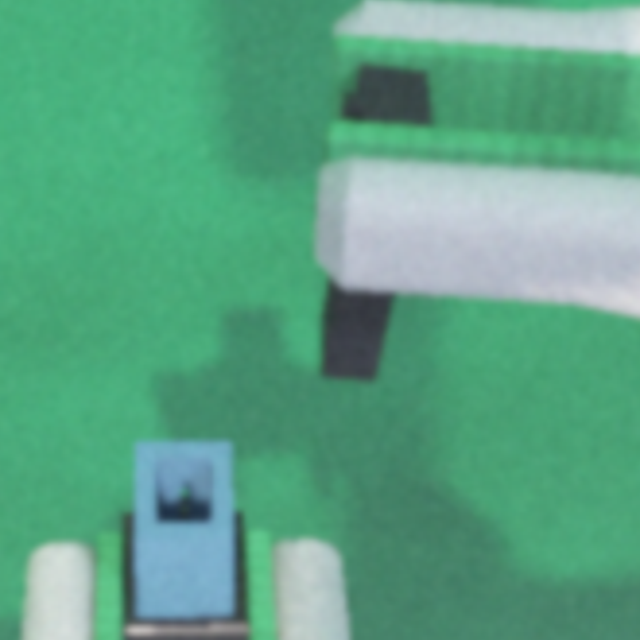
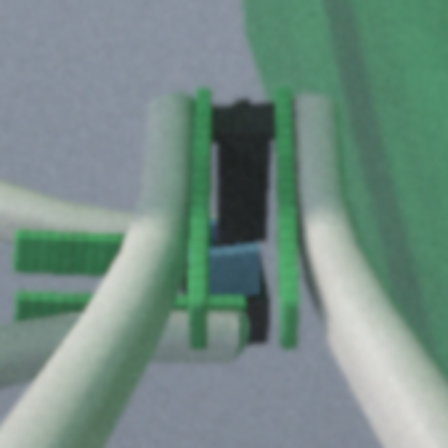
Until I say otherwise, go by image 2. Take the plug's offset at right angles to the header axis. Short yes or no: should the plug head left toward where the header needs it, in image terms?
Yes
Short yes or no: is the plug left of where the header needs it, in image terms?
No
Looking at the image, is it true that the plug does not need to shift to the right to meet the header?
Yes
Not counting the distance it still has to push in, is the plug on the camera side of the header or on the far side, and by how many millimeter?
On the camera side, 13.0 mm.
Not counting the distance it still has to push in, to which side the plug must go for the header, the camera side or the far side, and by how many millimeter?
To the far side, 13.0 mm.
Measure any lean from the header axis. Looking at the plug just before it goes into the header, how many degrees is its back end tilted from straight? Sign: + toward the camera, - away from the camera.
+5°
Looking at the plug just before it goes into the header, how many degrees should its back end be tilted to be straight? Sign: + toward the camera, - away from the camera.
-5°
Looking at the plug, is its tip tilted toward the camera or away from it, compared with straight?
away
